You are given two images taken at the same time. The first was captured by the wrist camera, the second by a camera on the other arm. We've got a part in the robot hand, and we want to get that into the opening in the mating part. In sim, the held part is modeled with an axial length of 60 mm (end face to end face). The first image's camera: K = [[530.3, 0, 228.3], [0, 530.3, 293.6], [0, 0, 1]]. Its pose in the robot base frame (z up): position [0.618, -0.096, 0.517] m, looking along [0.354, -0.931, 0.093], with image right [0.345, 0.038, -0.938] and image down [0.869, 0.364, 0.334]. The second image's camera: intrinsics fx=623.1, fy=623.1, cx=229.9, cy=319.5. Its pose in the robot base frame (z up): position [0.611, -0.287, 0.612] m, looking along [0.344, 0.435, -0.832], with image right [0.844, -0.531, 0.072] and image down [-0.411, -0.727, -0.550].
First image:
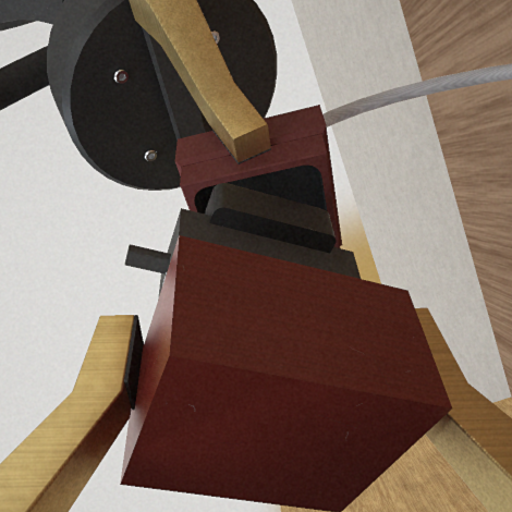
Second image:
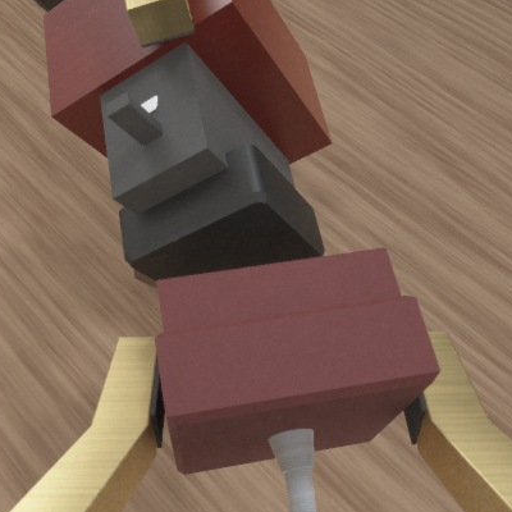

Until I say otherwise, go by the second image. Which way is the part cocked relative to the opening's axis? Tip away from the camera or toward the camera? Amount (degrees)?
0°
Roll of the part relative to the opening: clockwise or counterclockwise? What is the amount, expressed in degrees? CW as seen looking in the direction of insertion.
Clockwise, 32°
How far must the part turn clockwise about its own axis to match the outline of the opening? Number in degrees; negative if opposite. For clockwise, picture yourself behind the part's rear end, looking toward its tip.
-32
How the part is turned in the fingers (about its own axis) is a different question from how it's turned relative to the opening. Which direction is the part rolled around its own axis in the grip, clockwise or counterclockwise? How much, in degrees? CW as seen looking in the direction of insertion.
Clockwise, 19°
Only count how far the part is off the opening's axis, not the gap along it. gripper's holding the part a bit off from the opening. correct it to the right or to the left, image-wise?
to the right
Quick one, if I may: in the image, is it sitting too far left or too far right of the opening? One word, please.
left
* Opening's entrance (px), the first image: (266, 228)
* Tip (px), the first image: (254, 240)
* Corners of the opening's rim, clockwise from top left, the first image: (189, 190), (319, 161), (334, 261), (223, 283)
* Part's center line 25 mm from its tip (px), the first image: (260, 309)
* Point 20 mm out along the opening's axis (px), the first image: (271, 276)
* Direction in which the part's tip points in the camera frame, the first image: [-0.02, -0.70, 0.72]
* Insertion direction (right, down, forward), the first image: [-0.01, -0.69, 0.72]
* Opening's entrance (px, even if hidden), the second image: (262, 311)
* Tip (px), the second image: (230, 261)
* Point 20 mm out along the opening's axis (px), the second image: (242, 222)
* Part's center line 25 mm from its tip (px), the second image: (209, 157)
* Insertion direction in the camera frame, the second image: [0.18, 0.90, -0.39]
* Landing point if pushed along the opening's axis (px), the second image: (240, 308)
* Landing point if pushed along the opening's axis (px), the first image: (252, 217)
